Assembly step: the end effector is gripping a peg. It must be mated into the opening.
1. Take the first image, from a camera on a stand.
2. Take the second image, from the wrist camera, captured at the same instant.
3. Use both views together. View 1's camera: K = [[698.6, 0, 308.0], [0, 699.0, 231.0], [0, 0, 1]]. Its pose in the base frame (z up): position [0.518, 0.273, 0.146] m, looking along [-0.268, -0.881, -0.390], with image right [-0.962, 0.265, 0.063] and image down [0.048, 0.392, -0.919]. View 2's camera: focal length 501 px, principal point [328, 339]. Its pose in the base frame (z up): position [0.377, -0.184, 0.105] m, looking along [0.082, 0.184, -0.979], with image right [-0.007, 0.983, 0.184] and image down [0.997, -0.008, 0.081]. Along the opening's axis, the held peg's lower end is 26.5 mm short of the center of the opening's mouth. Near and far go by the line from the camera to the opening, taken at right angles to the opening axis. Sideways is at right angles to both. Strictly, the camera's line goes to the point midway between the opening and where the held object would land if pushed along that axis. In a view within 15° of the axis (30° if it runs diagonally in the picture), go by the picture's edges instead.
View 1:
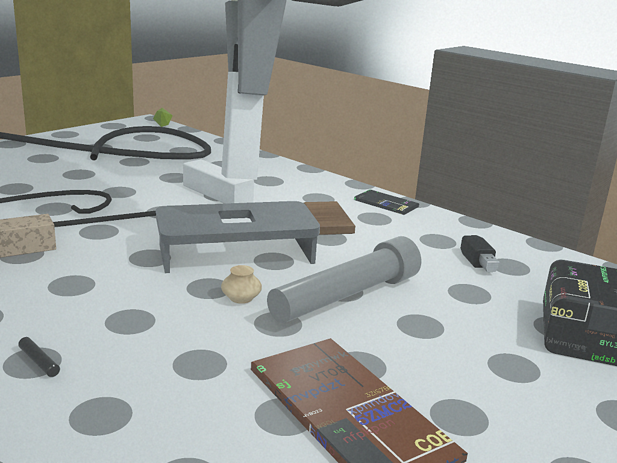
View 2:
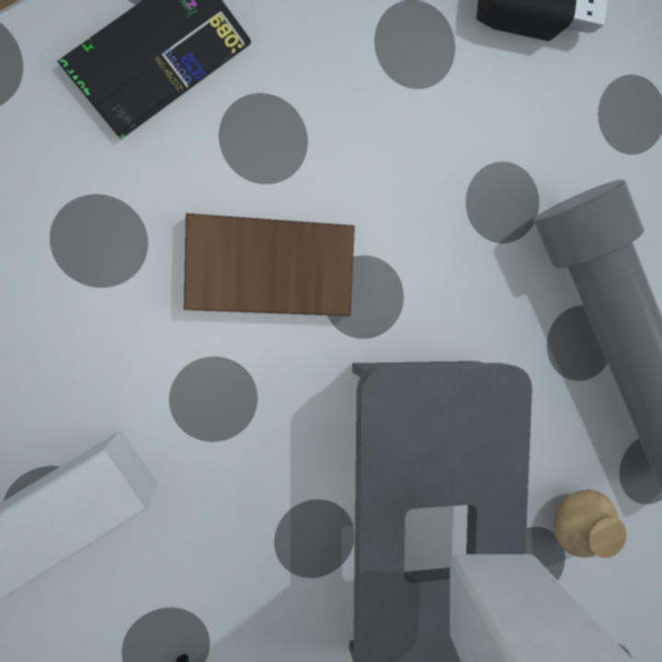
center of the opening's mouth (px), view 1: [236, 216]
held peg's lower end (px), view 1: [239, 176]
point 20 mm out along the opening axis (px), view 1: [237, 186]
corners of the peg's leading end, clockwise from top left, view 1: [220, 173], [251, 175], [257, 179], [226, 178]
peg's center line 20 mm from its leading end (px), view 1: [241, 143]
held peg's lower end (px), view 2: [493, 597]
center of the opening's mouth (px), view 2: [440, 543]
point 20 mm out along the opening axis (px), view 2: [475, 584]
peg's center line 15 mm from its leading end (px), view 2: [519, 638]
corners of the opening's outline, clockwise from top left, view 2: [405, 509], [477, 504], [475, 576], [403, 583]
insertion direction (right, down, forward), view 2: [-0.18, -0.08, 0.98]
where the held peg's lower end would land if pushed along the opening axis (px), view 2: [444, 541]
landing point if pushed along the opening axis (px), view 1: [238, 216]

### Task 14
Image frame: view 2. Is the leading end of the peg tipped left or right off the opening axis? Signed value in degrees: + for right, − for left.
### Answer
5

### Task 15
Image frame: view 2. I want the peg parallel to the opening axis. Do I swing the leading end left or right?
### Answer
left

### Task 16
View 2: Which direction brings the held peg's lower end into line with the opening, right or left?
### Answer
left

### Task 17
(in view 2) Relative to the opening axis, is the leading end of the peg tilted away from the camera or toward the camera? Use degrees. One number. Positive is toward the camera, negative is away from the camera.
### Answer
-10

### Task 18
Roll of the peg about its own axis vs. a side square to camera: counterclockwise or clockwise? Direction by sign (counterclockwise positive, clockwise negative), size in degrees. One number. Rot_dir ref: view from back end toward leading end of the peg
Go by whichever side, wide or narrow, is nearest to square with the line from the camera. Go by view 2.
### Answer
-33
